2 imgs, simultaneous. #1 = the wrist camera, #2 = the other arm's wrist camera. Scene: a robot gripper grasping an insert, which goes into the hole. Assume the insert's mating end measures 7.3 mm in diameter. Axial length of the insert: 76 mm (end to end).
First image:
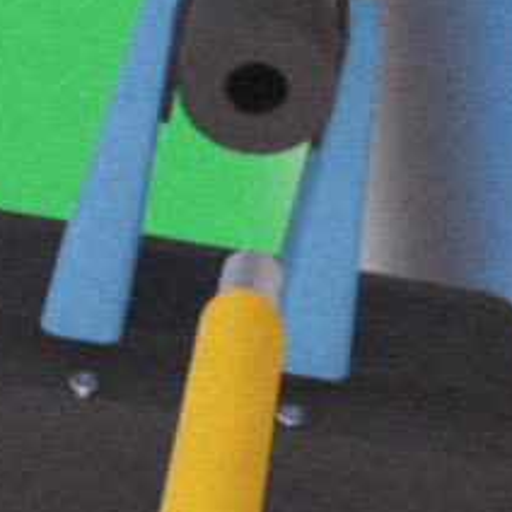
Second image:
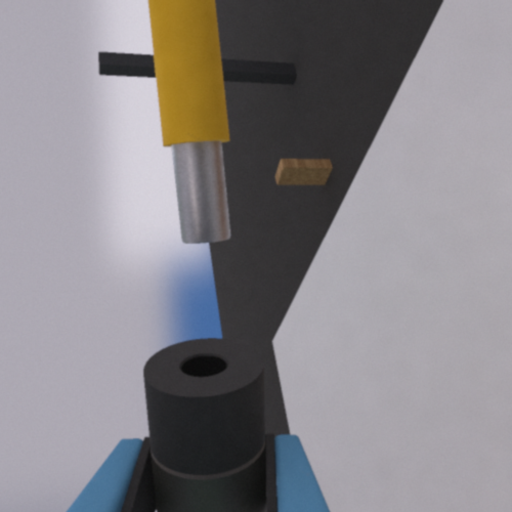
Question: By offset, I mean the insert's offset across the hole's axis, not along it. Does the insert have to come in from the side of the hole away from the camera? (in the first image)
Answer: Yes
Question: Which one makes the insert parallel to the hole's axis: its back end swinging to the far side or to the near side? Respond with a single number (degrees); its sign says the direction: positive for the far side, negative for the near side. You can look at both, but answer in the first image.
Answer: +9
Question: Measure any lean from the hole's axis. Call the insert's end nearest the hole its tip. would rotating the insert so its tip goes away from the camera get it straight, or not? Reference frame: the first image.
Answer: no
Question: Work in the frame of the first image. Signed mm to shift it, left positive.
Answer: 1.5 mm
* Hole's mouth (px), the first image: [256, 90]
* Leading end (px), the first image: [252, 273]
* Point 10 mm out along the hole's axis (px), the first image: [252, 132]
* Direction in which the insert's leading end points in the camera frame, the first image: [0.05, -0.45, 0.89]
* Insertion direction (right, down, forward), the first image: [0.02, -0.59, 0.81]
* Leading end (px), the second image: [206, 240]
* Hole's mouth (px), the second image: [204, 364]
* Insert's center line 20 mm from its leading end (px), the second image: [192, 102]
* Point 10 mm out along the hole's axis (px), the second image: [201, 313]
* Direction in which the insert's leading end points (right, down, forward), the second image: [0.09, 0.98, 0.16]
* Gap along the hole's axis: 26.1 mm
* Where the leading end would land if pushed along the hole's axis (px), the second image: [214, 393]
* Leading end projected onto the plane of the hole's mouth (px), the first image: [262, 151]
